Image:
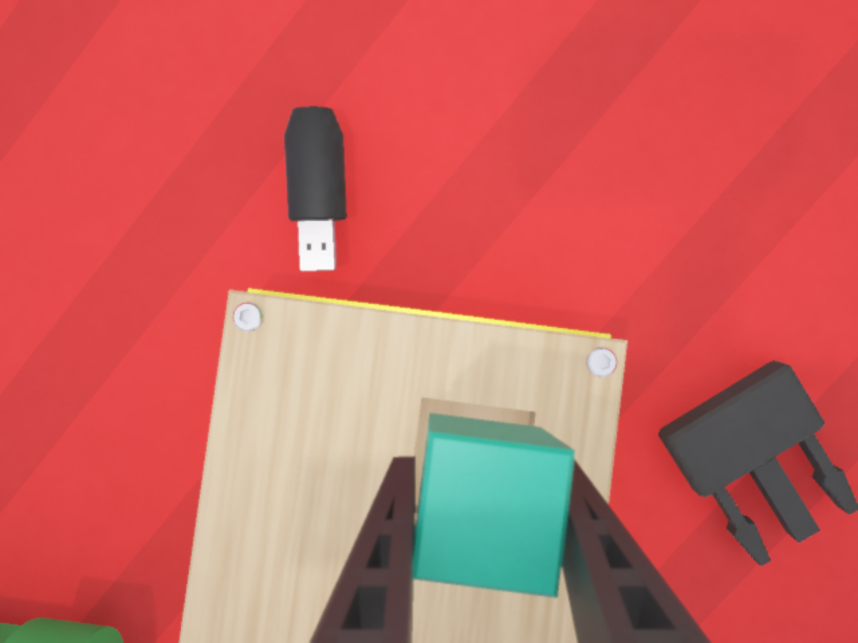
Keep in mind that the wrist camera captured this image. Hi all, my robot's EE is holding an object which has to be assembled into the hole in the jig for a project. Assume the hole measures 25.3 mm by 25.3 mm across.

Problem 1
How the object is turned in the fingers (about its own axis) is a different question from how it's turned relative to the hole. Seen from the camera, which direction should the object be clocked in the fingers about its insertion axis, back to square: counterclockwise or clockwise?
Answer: counterclockwise
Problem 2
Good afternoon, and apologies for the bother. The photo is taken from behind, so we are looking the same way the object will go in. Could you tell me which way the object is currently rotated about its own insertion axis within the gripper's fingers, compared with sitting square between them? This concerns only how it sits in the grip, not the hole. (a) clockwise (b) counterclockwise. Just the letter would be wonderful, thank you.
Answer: a
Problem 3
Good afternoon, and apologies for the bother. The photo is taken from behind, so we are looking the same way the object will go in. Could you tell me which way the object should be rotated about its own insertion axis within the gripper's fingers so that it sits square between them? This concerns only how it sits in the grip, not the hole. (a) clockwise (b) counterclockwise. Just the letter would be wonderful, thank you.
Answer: b
